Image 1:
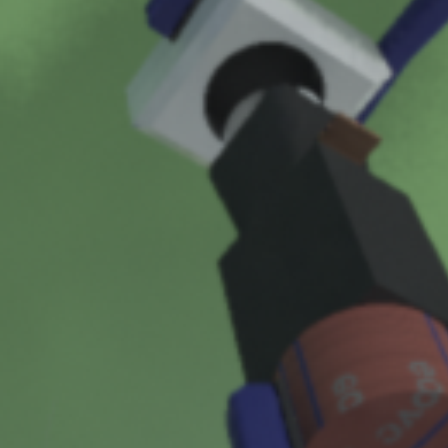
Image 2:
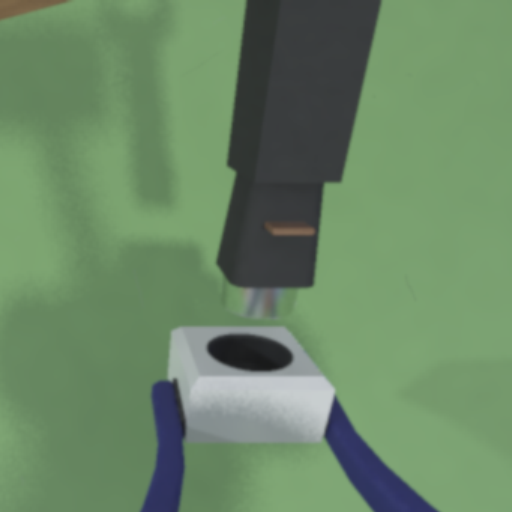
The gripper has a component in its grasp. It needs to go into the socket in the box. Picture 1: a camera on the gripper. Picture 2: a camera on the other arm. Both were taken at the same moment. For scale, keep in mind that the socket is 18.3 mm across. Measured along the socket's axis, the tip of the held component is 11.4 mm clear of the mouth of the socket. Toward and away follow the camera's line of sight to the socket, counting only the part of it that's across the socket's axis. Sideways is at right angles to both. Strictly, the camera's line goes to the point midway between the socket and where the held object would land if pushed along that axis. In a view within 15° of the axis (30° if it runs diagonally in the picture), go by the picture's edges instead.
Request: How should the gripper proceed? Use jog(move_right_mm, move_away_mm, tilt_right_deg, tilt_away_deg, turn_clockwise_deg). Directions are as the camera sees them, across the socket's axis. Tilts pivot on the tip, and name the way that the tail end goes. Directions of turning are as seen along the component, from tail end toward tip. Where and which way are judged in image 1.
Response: jog(0.0, 0.0, 0, 0, 0)
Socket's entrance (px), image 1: (264, 99)
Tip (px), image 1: (276, 132)
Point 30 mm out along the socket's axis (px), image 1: (298, 193)
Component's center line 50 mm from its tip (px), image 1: (346, 326)
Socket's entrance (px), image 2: (249, 351)
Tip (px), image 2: (256, 305)
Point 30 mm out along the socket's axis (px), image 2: (270, 221)
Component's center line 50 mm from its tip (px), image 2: (300, 41)
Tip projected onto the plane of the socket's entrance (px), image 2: (249, 351)
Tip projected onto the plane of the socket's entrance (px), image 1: (264, 99)
